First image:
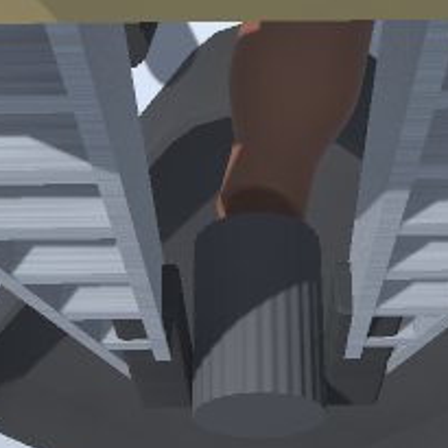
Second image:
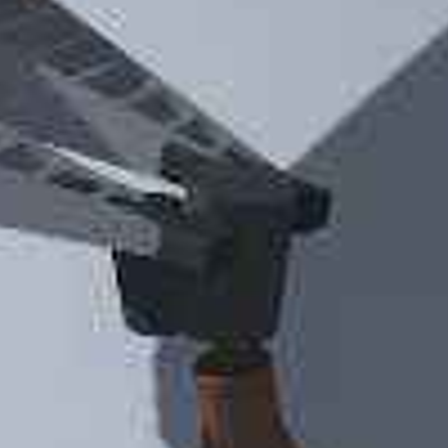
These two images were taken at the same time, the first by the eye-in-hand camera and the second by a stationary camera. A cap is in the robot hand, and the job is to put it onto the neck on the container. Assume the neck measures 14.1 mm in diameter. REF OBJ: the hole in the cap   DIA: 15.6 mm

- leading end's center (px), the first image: [257, 246]
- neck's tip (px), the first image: [260, 214]
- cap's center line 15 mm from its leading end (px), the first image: [258, 335]
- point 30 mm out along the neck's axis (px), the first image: [219, 374]
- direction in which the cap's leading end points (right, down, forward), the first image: [-0.02, -0.95, 0.33]
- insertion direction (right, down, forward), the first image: [0.19, -0.87, 0.46]
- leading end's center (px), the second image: [223, 322]
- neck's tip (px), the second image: [232, 361]
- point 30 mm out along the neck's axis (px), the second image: [210, 215]
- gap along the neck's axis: 7.3 mm
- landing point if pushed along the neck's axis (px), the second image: [229, 357]
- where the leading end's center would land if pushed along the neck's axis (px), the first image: [266, 209]

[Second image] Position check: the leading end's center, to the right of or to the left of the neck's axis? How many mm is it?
left, 0.5 mm

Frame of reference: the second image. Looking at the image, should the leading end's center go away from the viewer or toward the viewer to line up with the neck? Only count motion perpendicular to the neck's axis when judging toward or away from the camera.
toward

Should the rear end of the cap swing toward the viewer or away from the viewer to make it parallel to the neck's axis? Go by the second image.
toward

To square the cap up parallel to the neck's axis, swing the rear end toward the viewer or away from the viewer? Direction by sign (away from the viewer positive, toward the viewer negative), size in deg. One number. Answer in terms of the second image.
-3

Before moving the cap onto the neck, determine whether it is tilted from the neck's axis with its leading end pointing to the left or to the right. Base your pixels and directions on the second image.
left

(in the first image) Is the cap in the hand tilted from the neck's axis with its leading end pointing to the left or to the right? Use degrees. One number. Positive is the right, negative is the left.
-13

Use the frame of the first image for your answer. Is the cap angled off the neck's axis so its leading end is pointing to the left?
yes
